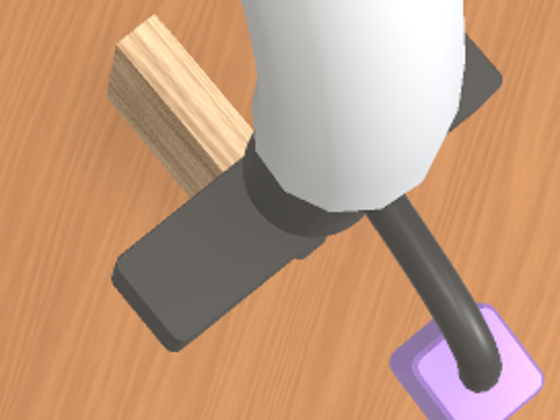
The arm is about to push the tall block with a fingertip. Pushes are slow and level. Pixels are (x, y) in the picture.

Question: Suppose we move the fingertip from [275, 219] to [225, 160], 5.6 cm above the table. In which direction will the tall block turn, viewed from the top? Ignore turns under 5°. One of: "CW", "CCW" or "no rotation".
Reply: no rotation
